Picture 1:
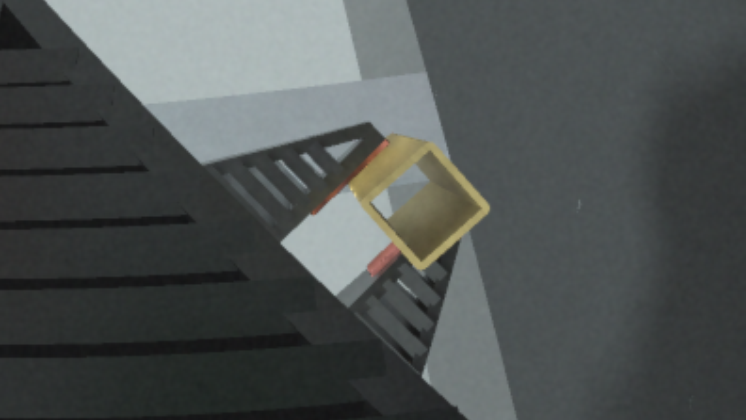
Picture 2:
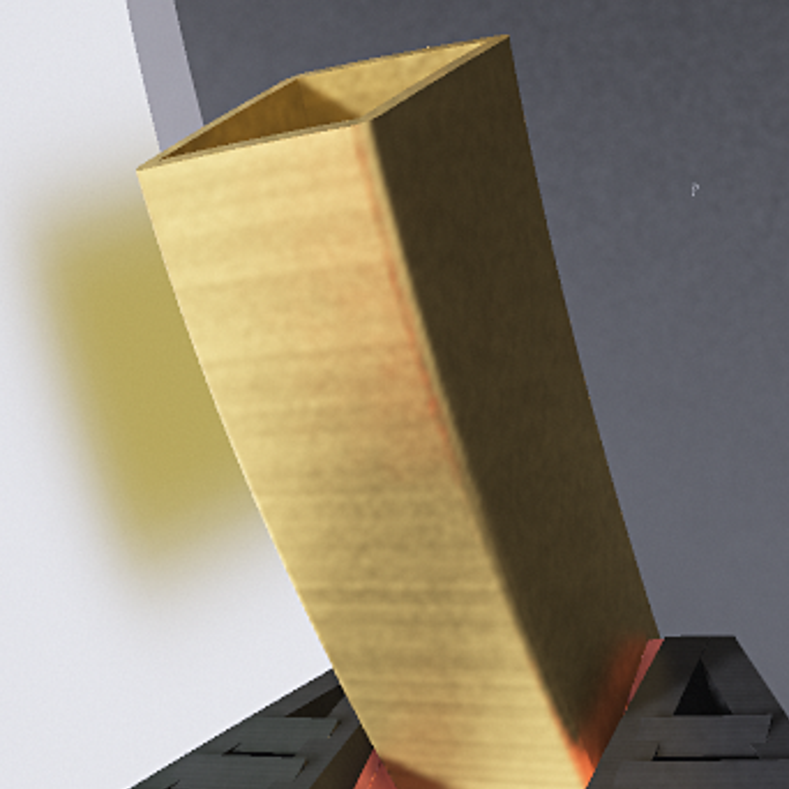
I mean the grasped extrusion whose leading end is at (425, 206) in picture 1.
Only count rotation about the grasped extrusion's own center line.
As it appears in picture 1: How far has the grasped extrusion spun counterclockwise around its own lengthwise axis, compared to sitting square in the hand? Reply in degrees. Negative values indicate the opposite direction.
-3

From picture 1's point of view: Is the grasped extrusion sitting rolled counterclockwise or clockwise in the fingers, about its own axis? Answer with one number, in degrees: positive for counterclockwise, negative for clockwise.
-3
